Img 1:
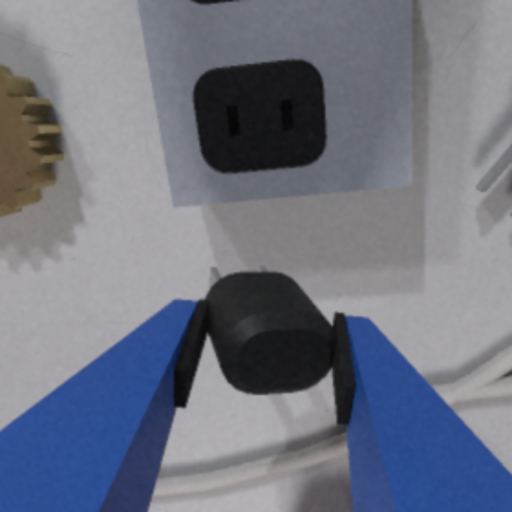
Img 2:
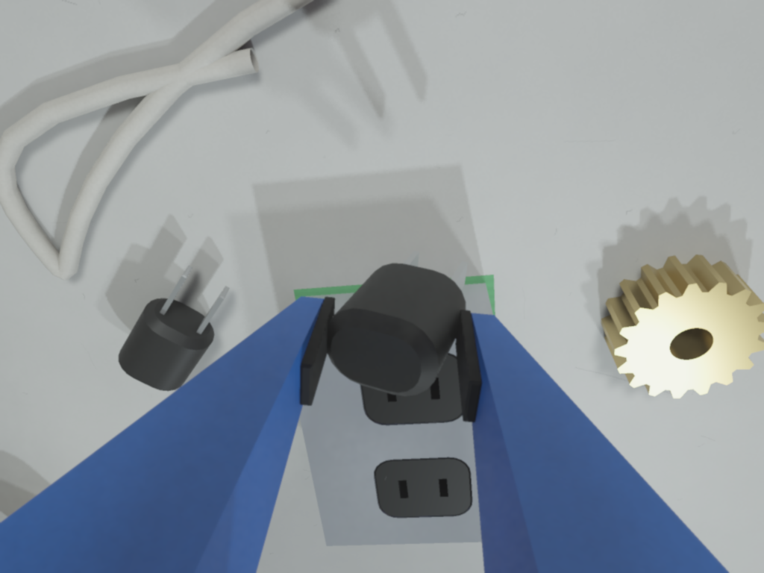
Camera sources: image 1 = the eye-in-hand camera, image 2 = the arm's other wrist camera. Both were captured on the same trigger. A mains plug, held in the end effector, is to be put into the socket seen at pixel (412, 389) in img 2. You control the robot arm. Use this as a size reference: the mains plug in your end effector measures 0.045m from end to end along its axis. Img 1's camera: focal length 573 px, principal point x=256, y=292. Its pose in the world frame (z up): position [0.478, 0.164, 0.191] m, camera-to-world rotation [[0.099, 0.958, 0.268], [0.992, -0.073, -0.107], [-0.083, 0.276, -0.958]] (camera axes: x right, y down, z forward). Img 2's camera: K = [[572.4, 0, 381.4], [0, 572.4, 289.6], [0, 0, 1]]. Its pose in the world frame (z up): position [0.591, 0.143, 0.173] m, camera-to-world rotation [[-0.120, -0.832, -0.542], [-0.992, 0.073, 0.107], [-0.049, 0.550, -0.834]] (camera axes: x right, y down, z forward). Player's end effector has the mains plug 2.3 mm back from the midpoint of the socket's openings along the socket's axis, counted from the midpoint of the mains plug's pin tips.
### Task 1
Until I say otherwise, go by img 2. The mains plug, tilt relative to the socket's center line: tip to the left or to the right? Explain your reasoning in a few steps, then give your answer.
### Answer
Tip at x=439, y=267
30 mm back along its center line: x=400, y=322
If it were straight, that would be at x=442, y=321
The difference has a component of 42.1 px to the left
At about 4.75 px/mm, that's 42.1 / 4.75 = 8.9 mm
Its tail end leans asin(8.9 / 30) = 17° that way, so its tip points to the right
Answer: Right
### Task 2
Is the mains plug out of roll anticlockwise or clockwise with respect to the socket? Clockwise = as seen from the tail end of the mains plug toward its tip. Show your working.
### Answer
Across its tip, its midline runs from x=413, y=261 to x=466, y=272
Matched to the socket, that would run from x=413, y=265 to x=466, y=268
So it's rolled about 11° clockwise
Answer: Clockwise
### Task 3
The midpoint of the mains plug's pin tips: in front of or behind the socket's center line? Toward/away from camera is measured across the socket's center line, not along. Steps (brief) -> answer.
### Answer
Tip at x=439, y=267, socket at x=412, y=389
Gap along the axis ≈ 2.3 mm
Pushed straight in, it lands at x=439, y=263
Its miss has a component of 125.9 px toward the viewer
Scale that way ≈ 3.2 px/mm
Offset = 125.9 / 3.2 = 39.3 mm
Answer: In front
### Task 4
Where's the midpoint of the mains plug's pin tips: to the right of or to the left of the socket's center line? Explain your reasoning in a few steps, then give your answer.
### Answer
Tip at x=439, y=267, socket at x=412, y=389
Gap along the axis ≈ 2.3 mm
Pushed straight in, it lands at x=439, y=263
Its miss has a component of 26.8 px to the right
Scale that way ≈ 3.65 px/mm
Offset = 26.8 / 3.65 = 7.3 mm
Answer: Right
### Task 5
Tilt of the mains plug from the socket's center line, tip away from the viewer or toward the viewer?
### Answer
Toward
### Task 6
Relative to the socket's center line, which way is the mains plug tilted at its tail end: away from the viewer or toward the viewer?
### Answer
Away
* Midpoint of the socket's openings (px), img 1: x=260, y=119
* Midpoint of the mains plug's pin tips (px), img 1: x=236, y=277
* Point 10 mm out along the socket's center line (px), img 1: x=257, y=125
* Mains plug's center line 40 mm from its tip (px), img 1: x=276, y=347
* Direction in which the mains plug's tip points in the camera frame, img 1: [-0.23, -0.37, 0.90]
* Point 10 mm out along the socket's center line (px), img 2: x=412, y=411
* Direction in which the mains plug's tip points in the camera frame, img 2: [0.36, -0.43, 0.83]
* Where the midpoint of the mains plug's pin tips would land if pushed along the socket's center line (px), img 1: x=237, y=274
